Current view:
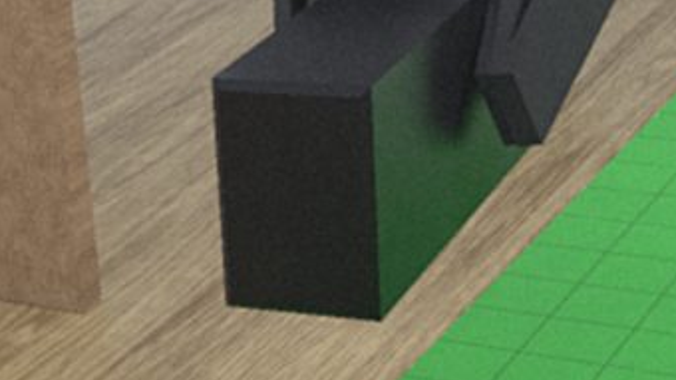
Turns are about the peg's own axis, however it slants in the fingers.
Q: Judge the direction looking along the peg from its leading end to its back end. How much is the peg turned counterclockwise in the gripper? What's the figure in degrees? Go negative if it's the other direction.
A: -8.2
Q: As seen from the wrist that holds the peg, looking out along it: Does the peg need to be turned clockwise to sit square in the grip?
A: yes
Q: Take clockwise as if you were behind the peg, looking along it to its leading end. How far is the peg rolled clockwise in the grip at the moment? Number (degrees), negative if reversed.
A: -8.2
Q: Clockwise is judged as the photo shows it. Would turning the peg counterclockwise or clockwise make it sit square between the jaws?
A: counterclockwise
